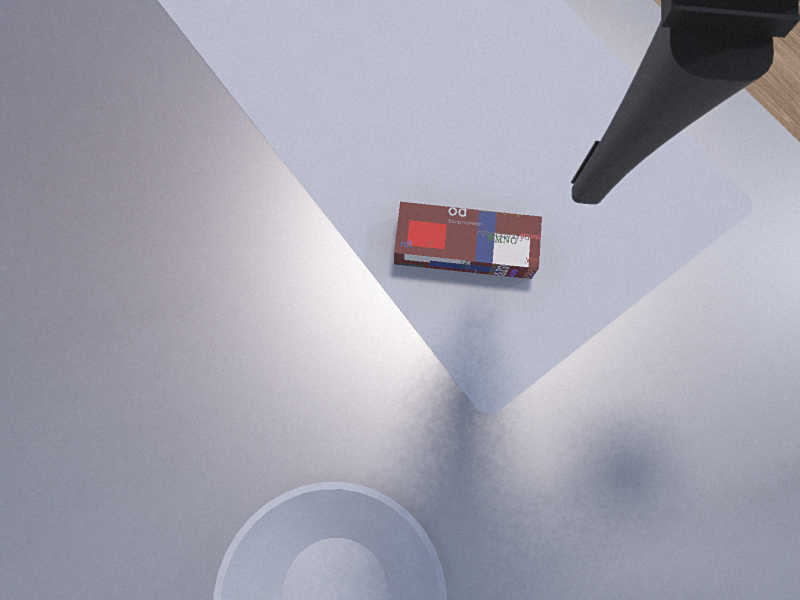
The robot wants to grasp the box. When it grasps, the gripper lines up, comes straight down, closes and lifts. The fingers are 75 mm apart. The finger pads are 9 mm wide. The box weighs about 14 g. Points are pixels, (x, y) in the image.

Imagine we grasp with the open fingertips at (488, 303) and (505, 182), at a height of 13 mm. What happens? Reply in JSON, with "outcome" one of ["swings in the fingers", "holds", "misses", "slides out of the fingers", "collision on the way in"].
{"outcome": "holds"}
